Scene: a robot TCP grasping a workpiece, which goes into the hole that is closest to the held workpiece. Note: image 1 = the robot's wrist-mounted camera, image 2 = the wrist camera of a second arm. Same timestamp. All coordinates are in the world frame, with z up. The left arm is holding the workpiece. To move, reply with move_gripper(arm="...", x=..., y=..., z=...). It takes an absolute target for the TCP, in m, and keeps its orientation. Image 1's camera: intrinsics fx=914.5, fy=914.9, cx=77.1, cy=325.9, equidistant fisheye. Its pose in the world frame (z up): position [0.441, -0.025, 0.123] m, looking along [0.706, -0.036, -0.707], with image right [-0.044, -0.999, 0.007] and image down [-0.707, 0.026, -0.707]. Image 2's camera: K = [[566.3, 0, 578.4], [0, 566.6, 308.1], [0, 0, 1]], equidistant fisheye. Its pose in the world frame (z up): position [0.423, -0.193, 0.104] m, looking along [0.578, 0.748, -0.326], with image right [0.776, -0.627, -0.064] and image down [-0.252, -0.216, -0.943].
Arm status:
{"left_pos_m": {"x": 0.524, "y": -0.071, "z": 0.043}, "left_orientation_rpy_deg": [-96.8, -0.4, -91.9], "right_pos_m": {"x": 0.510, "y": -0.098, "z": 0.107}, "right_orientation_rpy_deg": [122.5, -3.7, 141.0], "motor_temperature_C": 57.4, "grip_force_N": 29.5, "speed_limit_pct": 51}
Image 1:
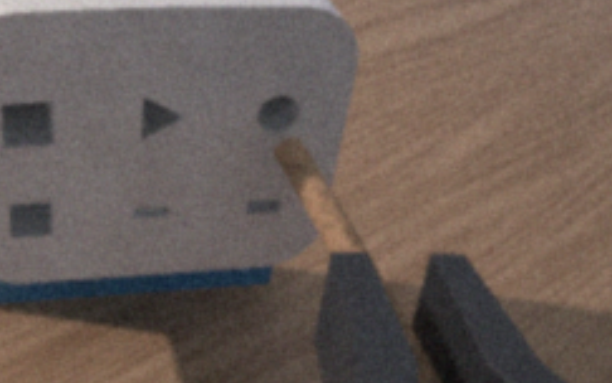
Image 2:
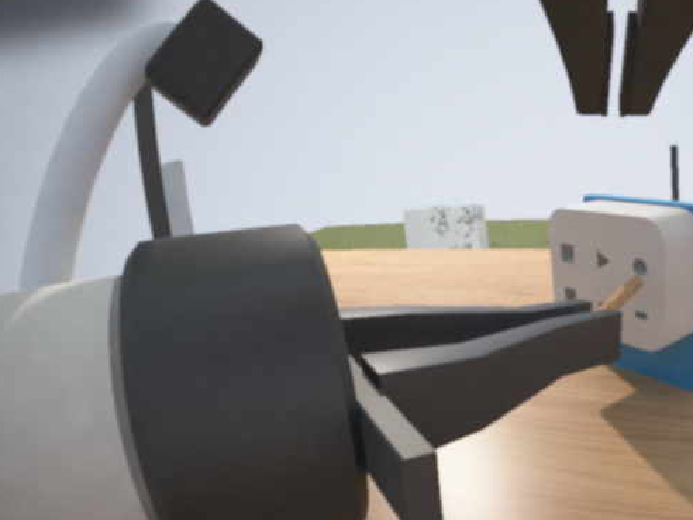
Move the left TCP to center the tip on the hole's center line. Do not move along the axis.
move_gripper(arm="left", x=0.524, y=-0.070, z=0.047)
